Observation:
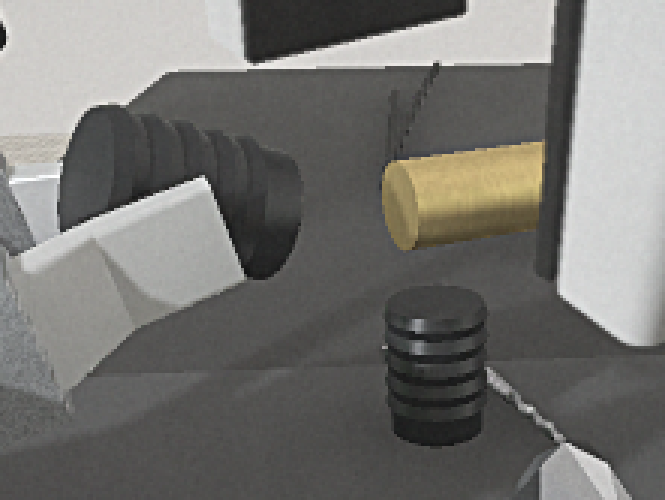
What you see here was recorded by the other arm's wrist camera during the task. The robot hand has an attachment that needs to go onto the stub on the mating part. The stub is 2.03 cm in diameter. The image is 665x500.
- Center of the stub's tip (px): (400, 206)
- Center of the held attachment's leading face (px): (269, 215)
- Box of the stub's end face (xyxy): [382, 161, 419, 250]
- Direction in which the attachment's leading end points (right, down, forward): [0.80, 0.11, 0.59]
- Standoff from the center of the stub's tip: 31.2 mm
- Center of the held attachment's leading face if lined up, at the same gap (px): (266, 226)
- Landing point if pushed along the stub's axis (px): (404, 195)
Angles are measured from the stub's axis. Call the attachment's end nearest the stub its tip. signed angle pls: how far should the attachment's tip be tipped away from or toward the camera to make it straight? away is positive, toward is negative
-14°
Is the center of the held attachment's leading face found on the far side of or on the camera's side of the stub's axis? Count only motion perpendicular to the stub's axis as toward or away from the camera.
Camera's side
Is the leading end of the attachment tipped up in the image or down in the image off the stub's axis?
Down
